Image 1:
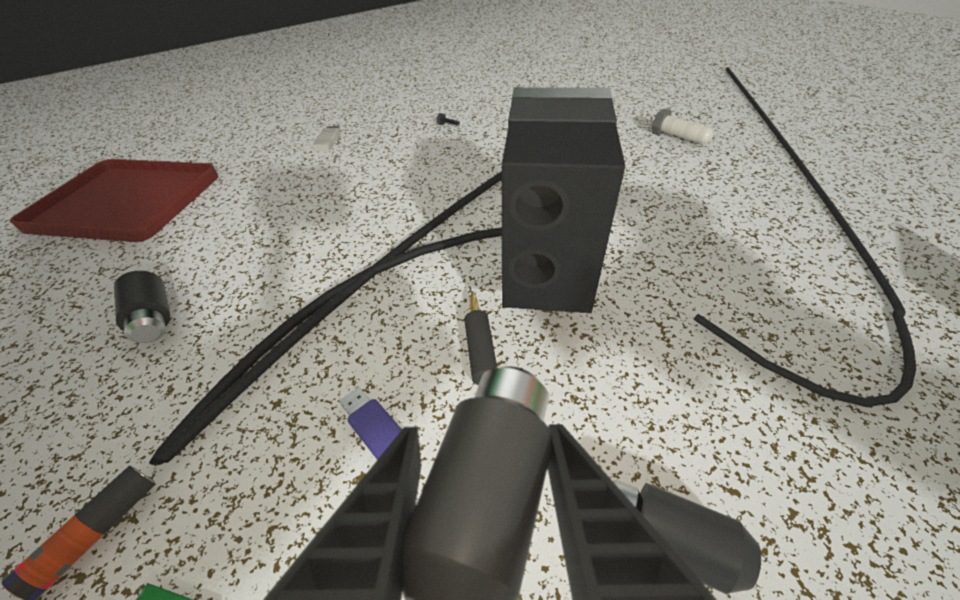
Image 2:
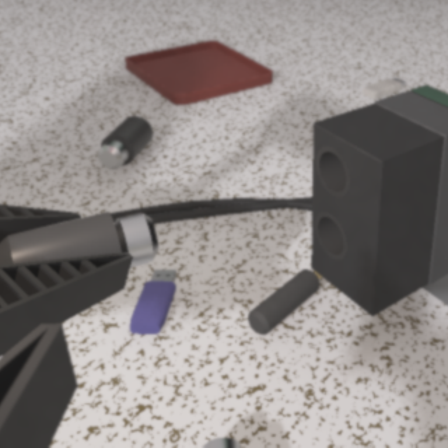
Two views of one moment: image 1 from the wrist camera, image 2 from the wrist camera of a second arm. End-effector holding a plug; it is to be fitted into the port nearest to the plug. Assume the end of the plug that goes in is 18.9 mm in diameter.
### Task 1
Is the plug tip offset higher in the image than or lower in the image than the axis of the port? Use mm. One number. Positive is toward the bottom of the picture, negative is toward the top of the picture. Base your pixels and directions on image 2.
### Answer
-2.2
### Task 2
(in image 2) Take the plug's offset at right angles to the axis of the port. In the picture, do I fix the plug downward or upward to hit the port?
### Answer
Fix it downward in the picture.
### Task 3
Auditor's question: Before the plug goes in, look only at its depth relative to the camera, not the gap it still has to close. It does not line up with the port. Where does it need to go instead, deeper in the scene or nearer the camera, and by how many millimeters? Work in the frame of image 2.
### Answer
Nearer the camera, 2.8 mm
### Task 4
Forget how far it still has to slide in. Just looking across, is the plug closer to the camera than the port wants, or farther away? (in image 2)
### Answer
farther away
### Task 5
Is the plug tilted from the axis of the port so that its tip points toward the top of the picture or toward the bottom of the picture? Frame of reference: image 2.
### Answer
down
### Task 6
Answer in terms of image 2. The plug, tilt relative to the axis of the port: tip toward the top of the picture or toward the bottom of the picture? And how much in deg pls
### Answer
down, 6°
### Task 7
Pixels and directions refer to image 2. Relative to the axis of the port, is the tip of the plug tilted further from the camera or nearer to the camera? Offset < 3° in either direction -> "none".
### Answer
nearer
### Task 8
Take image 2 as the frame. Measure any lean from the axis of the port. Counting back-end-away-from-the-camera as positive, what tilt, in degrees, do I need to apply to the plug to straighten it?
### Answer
-9 degrees
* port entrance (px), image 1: [539, 206]
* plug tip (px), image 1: [517, 380]
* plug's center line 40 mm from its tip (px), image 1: [468, 536]
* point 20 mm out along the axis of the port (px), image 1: [537, 236]
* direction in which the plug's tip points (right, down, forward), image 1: [0.31, -0.70, 0.64]
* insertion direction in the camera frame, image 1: [0.13, -0.72, 0.68]
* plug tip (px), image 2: [153, 235]
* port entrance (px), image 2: [332, 171]
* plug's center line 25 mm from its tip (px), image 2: [84, 253]
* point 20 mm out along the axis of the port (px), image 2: [297, 185]
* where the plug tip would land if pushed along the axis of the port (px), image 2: [327, 168]
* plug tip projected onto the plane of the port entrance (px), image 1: [530, 205]
